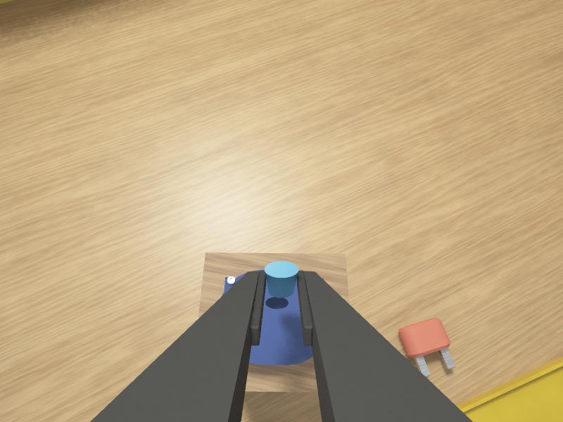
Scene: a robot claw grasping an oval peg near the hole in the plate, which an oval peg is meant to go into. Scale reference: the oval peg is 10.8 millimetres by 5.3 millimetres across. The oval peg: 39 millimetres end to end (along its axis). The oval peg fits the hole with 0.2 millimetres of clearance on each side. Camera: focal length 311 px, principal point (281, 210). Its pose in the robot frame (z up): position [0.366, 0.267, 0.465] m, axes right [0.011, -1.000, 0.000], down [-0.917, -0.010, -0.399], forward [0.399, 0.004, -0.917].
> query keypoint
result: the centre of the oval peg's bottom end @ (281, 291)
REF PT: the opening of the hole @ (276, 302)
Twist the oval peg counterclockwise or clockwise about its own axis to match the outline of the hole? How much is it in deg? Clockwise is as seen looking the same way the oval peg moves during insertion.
1 deg clockwise

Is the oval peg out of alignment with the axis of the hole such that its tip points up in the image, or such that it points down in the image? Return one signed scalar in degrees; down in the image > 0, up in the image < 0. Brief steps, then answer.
Tip at (281, 291)
30 mm back along its center line: (281, 275)
If it were straight, that would be at (281, 277)
The difference has a component of 1.4 px up in the image
At about 2.95 px/mm, that's 1.4 / 2.95 = 0.5 mm
Its upper end leans asin(0.5 / 30) = 1° that way, so its tip points down in the image
=> 1

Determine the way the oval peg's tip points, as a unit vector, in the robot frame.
[-0.02, 0.00, -1.00]

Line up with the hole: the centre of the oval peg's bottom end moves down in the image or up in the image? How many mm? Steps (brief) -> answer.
Tip at (281, 291), hole at (276, 302)
Gap along the axis ≈ 20.1 mm
Pushed straight in, it lands at (281, 298)
Its miss has a component of 4.6 px up in the image
Scale that way ≈ 2.12 px/mm
Offset = 4.6 / 2.12 = 2.2 mm
=> 2.2 mm down

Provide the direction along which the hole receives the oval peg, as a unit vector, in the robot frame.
[0.00, 0.00, -1.00]

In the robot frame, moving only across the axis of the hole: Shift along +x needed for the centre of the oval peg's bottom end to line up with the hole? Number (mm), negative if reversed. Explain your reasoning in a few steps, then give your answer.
Move right ≈ -2.1 mm, along [0.01, -1.00, 0.00]
Move down in the image ≈ 2.2 mm, along [-1.00, -0.01, 0.00]
x: -2.1 × 0.01 + 2.2 × -1.0 = -2.2 mm
=> -2.2
